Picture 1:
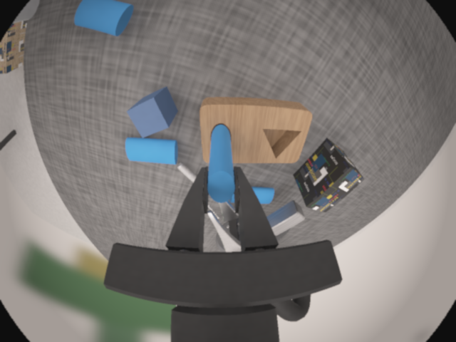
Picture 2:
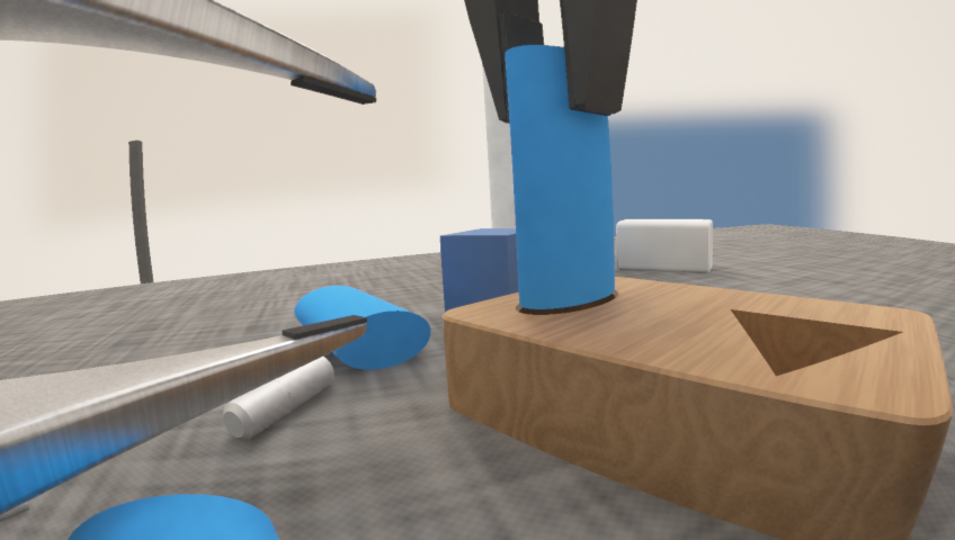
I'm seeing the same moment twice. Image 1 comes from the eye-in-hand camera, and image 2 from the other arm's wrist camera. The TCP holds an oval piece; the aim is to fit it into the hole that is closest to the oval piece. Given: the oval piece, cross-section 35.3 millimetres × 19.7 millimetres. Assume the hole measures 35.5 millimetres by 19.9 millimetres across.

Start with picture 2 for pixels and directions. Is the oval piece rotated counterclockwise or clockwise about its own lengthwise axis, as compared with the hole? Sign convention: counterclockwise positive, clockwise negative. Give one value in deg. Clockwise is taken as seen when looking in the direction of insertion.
0
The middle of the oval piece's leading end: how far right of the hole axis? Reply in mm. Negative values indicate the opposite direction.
0.0
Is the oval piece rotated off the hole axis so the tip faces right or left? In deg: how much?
0°
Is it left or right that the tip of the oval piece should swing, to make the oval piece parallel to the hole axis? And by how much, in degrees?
0°
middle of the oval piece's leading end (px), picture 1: (220, 139)
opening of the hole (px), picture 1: (220, 139)
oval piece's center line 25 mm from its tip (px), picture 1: (220, 154)
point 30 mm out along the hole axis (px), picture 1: (220, 157)
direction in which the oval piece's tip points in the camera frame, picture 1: [-0.04, -0.68, 0.73]
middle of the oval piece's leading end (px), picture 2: (569, 295)
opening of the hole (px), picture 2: (569, 299)
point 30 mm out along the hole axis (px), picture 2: (566, 191)
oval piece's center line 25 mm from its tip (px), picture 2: (566, 205)
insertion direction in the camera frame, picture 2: [0.06, 0.99, 0.16]
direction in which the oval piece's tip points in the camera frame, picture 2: [0.06, 0.99, 0.15]
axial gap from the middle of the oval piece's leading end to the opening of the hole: 1.2 mm
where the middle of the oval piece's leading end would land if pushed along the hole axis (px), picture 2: (569, 299)
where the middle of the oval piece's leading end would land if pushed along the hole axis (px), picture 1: (220, 139)
